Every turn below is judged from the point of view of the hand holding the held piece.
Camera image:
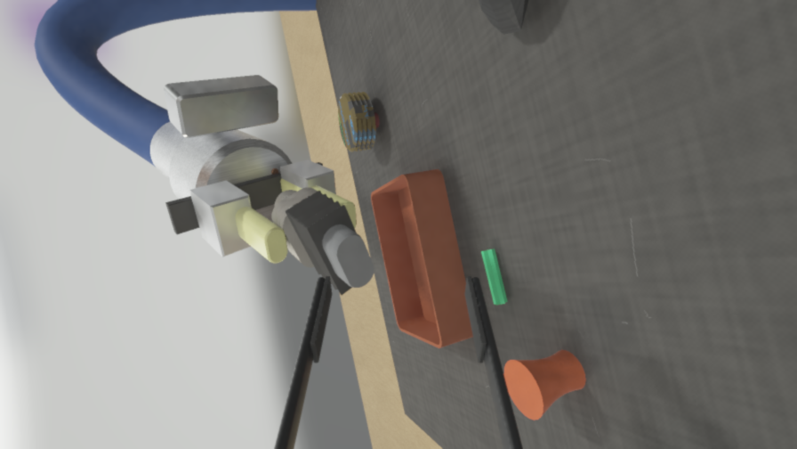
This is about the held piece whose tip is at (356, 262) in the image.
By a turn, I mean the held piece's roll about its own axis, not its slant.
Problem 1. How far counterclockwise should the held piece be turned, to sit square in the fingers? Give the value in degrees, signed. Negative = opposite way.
16.8
